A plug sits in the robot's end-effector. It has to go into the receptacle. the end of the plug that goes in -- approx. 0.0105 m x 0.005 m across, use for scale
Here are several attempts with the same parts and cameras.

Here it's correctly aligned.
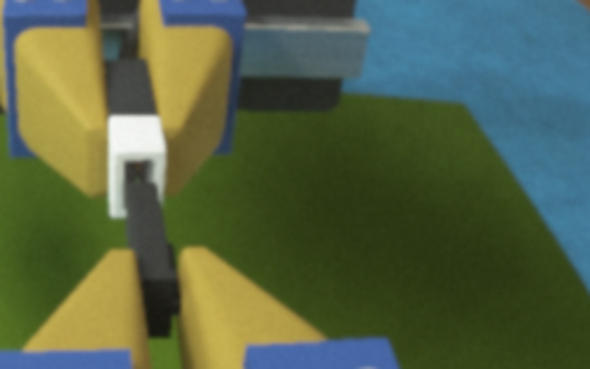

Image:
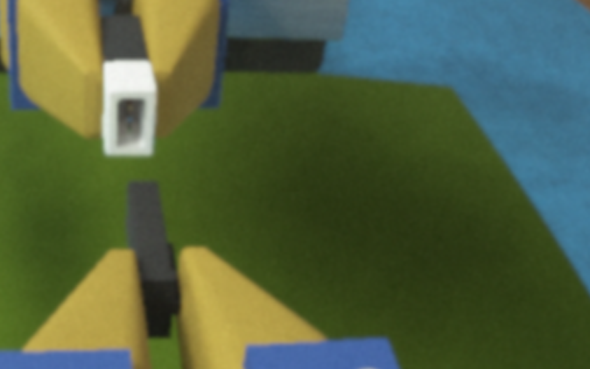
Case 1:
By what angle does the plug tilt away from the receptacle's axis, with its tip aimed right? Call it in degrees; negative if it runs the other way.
0
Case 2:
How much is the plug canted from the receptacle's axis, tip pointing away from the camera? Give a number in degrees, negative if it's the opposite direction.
-1
